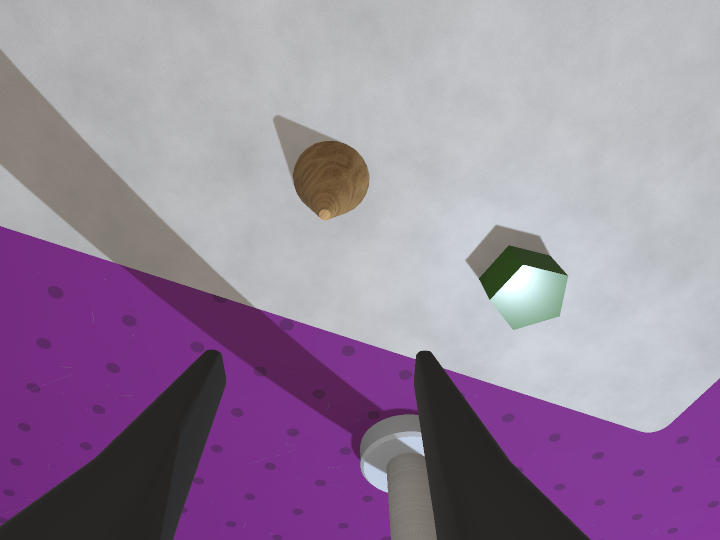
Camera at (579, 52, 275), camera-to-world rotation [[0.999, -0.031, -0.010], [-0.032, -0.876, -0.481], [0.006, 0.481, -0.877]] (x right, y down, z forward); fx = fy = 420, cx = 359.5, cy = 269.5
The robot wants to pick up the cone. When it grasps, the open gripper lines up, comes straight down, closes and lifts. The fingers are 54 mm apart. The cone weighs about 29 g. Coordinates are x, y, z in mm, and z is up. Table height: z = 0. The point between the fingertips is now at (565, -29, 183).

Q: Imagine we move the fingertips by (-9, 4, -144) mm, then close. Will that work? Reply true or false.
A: true

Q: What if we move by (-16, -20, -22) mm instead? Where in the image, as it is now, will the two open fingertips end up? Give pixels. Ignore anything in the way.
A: (207, 369) and (360, 370)

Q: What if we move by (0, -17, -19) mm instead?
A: (249, 365) and (406, 366)

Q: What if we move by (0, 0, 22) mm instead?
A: (198, 429) and (425, 429)

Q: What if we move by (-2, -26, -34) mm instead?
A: (255, 358) and (395, 359)
